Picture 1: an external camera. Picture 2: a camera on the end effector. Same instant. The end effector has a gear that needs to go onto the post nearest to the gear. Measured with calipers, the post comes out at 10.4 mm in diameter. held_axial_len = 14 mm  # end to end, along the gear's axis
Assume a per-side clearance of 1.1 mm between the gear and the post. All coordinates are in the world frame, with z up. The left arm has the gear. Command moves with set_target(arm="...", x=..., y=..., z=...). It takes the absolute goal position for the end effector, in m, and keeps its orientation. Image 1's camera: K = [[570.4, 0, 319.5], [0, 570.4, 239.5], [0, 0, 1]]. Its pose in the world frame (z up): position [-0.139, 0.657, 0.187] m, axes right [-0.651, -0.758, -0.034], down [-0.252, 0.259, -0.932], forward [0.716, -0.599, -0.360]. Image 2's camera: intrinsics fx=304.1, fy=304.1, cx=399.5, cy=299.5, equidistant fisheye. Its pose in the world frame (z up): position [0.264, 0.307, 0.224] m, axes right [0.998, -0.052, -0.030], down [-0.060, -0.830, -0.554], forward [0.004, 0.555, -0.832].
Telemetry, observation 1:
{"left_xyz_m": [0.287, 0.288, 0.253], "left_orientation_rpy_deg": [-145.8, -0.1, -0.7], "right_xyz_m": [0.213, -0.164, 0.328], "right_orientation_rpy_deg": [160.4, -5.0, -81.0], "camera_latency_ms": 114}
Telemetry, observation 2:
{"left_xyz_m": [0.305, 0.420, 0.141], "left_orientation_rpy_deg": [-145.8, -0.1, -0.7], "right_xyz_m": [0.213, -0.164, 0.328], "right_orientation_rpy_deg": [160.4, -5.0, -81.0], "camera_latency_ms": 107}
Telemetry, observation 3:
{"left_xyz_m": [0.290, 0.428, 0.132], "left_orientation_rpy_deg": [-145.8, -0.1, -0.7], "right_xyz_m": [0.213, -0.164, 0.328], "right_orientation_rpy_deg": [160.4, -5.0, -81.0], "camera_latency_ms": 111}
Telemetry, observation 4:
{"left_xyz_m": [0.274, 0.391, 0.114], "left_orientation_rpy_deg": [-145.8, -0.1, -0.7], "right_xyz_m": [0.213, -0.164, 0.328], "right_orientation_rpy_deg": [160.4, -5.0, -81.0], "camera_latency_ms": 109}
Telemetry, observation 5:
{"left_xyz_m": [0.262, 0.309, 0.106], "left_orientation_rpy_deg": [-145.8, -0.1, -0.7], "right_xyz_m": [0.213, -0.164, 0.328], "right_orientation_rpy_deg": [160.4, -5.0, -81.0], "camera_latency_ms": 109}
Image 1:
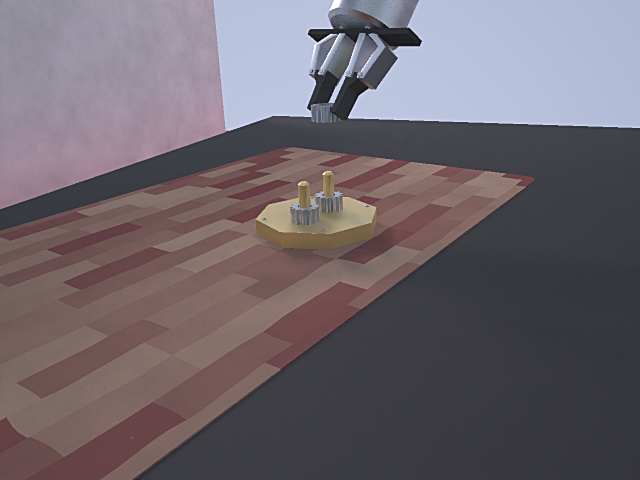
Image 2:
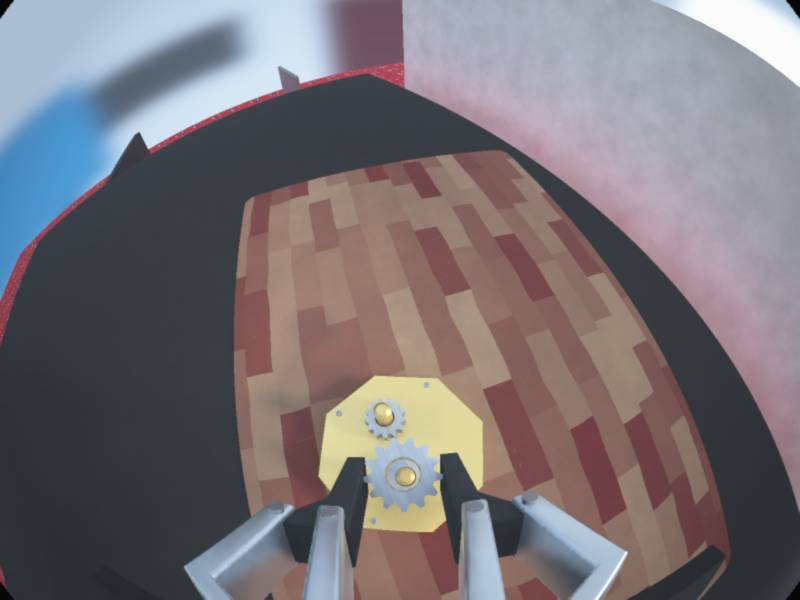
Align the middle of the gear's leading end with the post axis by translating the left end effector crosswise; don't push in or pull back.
set_target(arm="left", x=0.262, y=0.309, z=0.106)
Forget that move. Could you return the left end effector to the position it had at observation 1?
set_target(arm="left", x=0.287, y=0.288, z=0.253)
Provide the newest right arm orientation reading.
[160.4, -5.0, -81.0]
